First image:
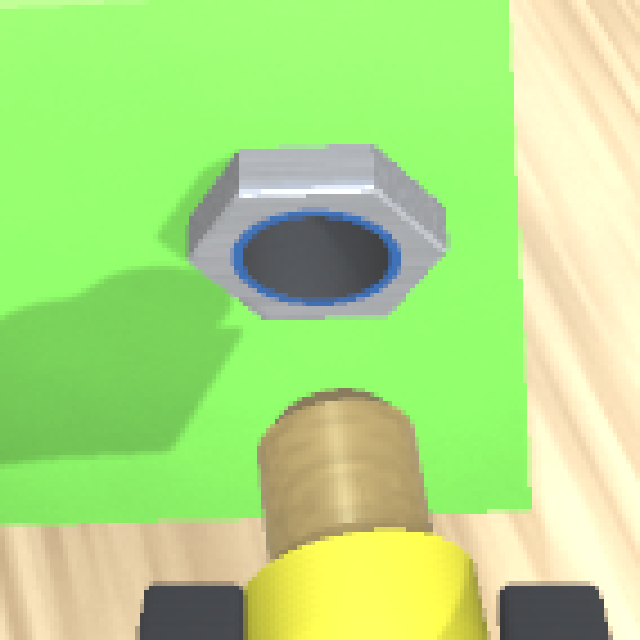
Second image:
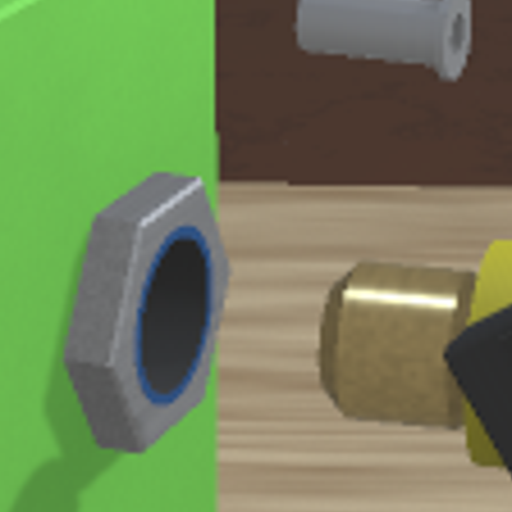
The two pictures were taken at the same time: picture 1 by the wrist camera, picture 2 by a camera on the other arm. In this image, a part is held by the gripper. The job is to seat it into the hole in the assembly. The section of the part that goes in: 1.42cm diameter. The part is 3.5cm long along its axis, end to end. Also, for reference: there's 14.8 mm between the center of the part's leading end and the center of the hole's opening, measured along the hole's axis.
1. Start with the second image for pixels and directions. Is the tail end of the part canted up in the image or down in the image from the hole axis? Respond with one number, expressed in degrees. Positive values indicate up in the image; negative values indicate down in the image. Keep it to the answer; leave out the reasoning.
3.8

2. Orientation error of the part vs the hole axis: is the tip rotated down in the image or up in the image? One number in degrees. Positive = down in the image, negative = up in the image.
3.8

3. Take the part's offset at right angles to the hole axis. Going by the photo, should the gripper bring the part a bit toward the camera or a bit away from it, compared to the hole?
A bit toward the camera, 1 mm.

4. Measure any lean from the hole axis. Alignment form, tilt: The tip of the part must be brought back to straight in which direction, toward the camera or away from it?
The tip must be brought back 6.9° away from the camera.

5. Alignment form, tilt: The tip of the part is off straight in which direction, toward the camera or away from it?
The tip is off straight by 6.9° toward the camera.

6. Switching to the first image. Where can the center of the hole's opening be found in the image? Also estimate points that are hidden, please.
[316, 259]

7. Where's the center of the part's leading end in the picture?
[332, 418]

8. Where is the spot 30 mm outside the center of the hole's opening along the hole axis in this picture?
[318, 610]

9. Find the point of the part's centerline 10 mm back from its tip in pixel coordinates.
[349, 539]

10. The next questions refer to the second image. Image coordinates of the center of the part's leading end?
[332, 337]

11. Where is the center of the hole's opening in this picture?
[174, 315]

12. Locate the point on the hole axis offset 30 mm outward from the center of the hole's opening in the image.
[489, 367]

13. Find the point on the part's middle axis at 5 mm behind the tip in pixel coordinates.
[387, 342]

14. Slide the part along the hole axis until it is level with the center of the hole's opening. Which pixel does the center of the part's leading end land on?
[181, 312]

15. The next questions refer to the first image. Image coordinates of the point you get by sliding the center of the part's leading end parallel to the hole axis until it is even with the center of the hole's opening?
[330, 259]
